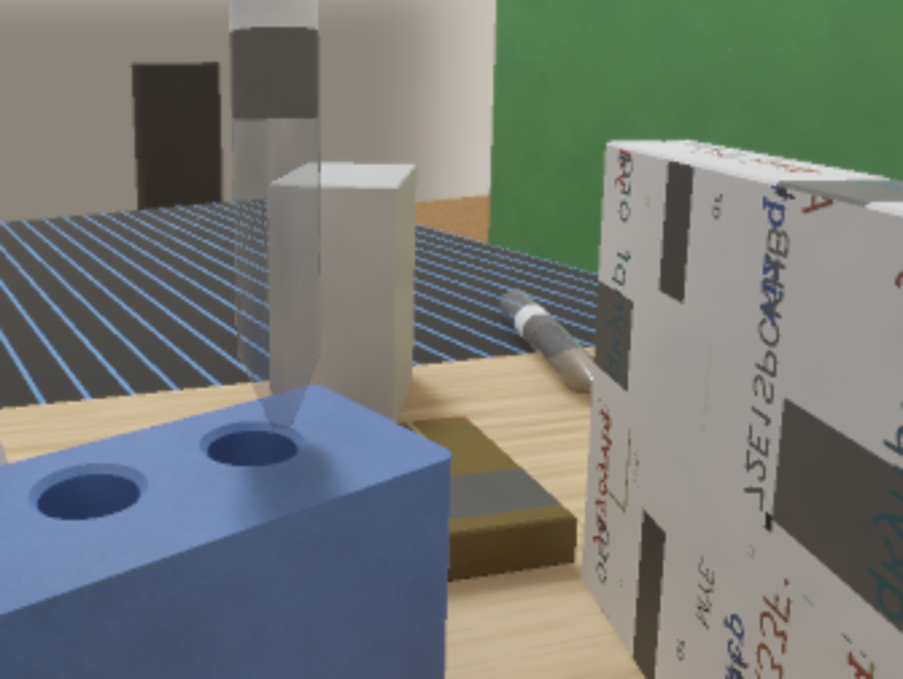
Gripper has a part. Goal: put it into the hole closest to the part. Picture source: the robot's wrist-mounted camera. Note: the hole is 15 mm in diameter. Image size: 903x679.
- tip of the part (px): [281, 425]
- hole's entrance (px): [252, 442]
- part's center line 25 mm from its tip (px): [278, 276]
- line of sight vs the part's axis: 72 degrees
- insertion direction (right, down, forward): [0.01, 0.98, 0.19]
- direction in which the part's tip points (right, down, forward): [0.02, 0.99, 0.10]
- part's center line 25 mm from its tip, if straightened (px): [279, 279]
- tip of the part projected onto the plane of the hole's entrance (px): [281, 440]
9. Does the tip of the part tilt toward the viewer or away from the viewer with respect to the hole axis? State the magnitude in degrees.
toward, 5 degrees
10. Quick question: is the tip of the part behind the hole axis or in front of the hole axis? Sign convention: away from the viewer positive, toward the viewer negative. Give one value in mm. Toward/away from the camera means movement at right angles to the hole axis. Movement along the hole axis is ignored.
0.6
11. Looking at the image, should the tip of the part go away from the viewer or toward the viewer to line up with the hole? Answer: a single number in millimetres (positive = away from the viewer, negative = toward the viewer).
-0.6
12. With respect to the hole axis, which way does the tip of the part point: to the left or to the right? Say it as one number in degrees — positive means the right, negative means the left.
0
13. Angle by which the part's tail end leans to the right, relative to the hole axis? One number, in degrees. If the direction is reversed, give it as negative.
0
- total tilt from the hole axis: 5 degrees
